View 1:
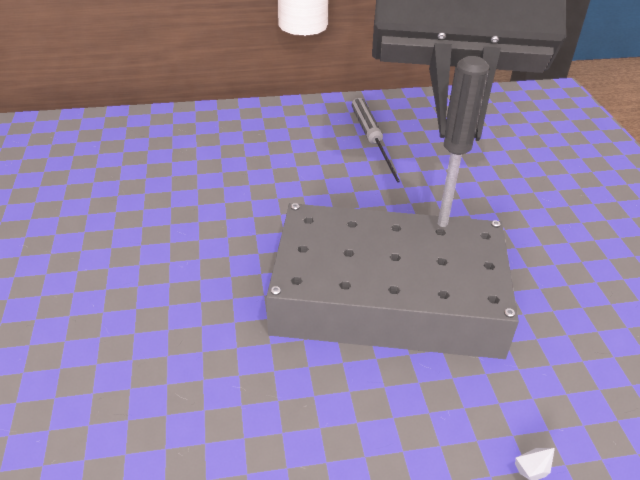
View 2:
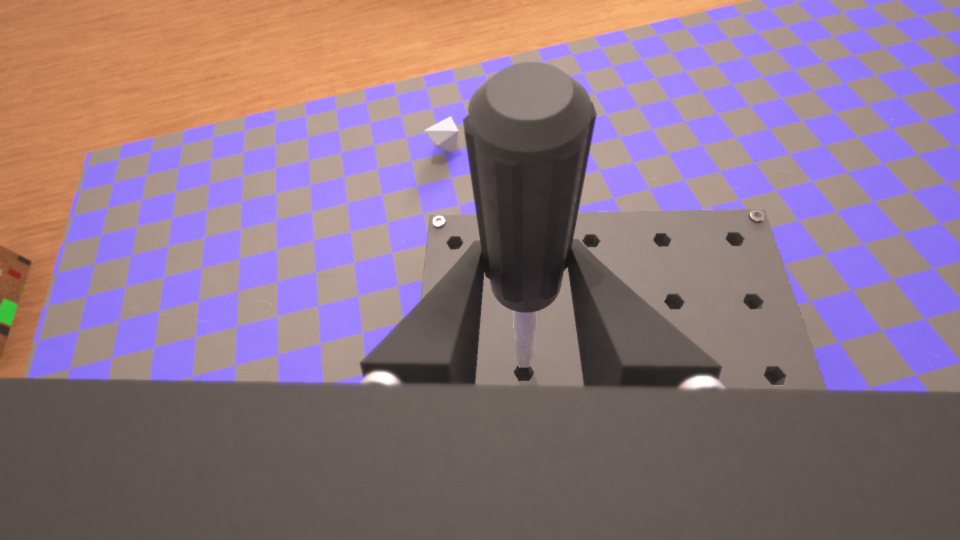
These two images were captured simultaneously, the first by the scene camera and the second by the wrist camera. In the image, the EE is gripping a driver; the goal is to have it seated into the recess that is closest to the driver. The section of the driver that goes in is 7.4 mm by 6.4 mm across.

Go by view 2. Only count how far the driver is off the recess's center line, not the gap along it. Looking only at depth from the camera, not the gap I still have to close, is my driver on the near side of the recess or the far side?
It's on the far side.
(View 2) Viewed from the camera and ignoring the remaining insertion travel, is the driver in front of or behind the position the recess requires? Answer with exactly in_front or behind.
behind
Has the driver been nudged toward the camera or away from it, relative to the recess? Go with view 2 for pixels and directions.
Away from it
